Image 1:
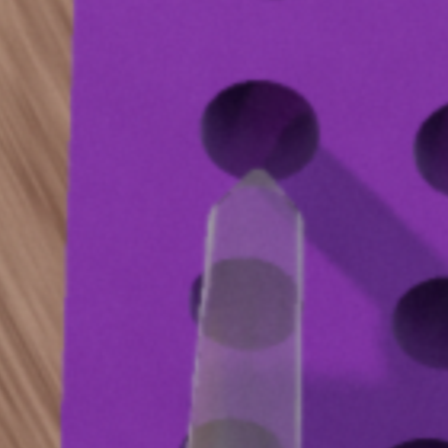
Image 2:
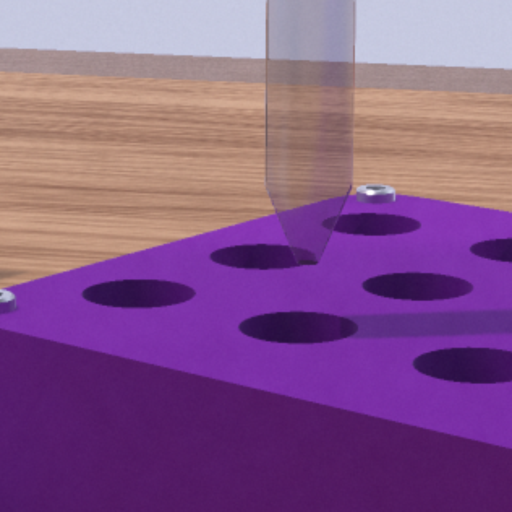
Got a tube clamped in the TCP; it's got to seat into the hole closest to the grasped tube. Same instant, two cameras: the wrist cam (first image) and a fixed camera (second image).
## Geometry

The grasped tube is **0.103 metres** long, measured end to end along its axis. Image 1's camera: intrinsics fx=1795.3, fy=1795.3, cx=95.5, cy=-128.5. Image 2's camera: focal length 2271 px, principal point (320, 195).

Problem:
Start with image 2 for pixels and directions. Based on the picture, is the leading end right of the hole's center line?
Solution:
yes
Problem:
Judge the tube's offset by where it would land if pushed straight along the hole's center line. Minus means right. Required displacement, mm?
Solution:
1.0 mm
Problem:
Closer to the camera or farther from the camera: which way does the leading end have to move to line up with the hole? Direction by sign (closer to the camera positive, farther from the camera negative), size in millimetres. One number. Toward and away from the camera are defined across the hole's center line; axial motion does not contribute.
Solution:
-0.6
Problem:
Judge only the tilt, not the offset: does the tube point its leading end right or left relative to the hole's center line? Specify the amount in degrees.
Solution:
0°
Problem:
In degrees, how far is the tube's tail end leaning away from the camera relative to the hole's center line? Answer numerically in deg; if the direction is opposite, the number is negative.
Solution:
0
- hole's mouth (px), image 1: (259, 131)
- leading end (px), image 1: (258, 178)
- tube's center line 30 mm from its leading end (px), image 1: (248, 356)
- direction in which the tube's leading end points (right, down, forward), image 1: [0.11, -0.41, 0.91]
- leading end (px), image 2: (307, 262)
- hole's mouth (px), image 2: (298, 327)
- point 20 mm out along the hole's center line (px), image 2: (299, 155)
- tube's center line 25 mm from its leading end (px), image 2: (310, 43)
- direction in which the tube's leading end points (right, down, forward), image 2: [-0.01, 0.98, 0.22]
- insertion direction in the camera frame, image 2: [-0.01, 0.98, 0.21]
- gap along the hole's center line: 7.7 mm
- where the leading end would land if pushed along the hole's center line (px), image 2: (306, 328)
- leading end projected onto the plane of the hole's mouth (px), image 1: (260, 140)
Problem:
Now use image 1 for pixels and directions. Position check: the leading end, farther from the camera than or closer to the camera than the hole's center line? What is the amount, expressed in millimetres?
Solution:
farther, 1.1 mm
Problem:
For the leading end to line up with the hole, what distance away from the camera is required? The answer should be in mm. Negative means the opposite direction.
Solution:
-1.1
